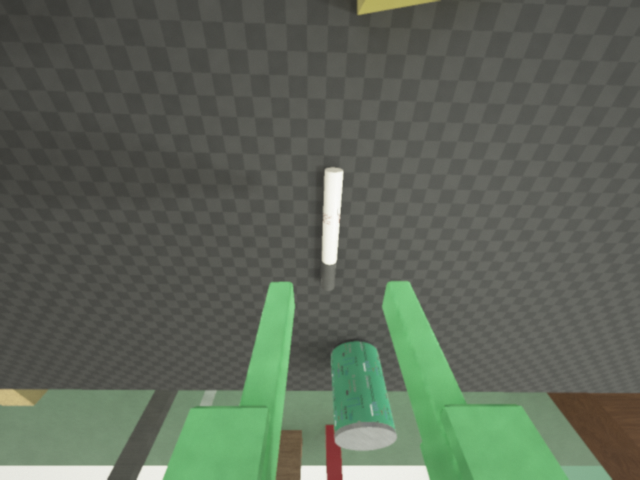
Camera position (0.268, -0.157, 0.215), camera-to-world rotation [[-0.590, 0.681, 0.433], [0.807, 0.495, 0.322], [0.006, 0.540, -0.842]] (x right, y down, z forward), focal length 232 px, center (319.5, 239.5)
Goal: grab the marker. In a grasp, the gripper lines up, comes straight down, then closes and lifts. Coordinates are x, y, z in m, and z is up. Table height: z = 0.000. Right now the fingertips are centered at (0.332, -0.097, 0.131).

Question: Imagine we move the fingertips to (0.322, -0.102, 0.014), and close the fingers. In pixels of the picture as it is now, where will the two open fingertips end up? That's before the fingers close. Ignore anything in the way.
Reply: (307, 191) and (358, 190)

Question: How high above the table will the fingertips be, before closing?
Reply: 0.014 m

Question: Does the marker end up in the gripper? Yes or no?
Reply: No

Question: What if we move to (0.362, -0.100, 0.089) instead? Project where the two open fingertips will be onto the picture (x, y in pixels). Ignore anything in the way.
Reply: (272, 274) and (337, 274)

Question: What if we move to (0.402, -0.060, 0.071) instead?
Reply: (292, 307) and (343, 307)

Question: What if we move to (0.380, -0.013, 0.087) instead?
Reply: (349, 329) and (402, 329)

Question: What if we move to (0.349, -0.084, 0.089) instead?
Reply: (301, 273) and (366, 273)

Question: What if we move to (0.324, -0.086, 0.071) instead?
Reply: (320, 234) and (384, 234)

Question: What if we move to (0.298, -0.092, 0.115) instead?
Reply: (340, 237) and (430, 237)

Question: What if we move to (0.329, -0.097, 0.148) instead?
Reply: (293, 319) and (398, 319)

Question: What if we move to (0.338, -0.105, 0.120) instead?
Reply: (277, 280) and (361, 280)
